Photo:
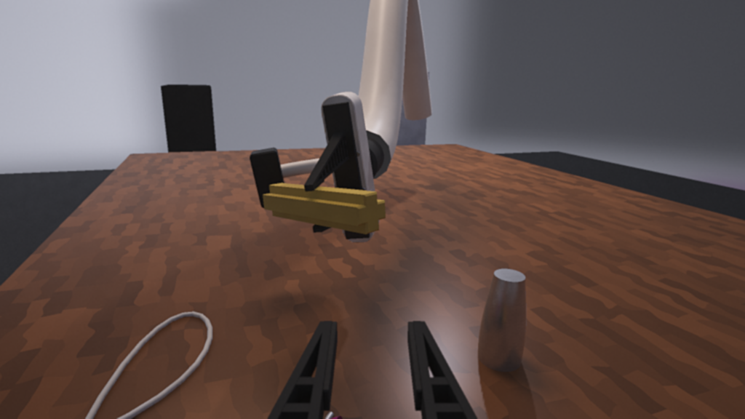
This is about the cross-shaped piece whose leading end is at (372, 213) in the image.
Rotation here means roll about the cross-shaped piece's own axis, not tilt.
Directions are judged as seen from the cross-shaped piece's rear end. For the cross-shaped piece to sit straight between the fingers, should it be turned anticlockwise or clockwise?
clockwise
